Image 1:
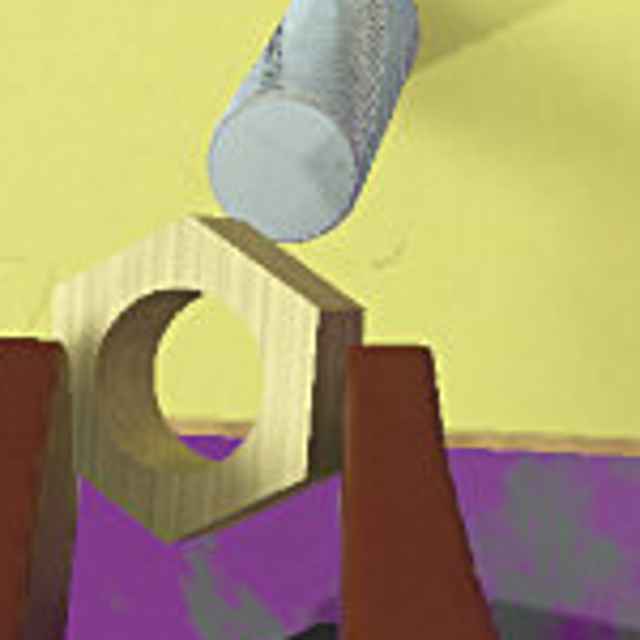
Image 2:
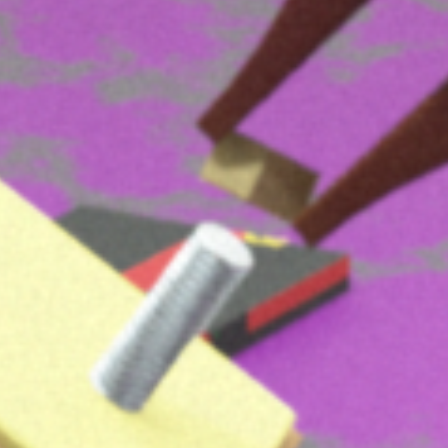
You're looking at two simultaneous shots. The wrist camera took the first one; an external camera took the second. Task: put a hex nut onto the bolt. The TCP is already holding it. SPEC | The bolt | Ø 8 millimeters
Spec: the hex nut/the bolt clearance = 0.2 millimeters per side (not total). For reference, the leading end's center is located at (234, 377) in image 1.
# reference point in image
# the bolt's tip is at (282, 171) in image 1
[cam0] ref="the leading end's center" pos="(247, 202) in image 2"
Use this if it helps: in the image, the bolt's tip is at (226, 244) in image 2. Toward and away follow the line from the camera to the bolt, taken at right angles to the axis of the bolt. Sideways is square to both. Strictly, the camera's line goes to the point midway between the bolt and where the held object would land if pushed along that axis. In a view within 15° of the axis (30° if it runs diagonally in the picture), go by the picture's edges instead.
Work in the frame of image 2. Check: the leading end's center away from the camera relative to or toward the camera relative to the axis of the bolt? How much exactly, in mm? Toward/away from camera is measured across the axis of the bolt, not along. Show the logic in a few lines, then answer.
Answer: Image 2: leading end at (247, 202), bolt at (226, 244)
Image 1: leading end at (234, 377), bolt at (282, 171)
Let g be the gap along the axis, d the offset away from image 2's camera, and s the offset to the right in image 2
s ≈ -1.0 mm
In image 2 it looks 5.5 mm out along the axis: 0.93 g + 0.38 d = 5.5
In image 1 it looks 9.6 mm out along the axis: 0.38 g - 0.82 d - 0.43 s = 9.6
Solving: g = 8.8 mm, d = -7.1 mm
So: Toward, 7.1 mm
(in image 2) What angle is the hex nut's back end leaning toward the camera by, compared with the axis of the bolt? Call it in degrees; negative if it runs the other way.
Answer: -23
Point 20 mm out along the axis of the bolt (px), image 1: (200, 334)
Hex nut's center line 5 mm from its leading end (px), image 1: (193, 379)
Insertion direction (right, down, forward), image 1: [0.20, -0.50, 0.84]
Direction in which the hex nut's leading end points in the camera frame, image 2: [-0.45, 0.89, -0.10]
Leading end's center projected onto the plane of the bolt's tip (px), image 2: (206, 257)
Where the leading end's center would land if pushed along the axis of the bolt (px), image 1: (267, 304)
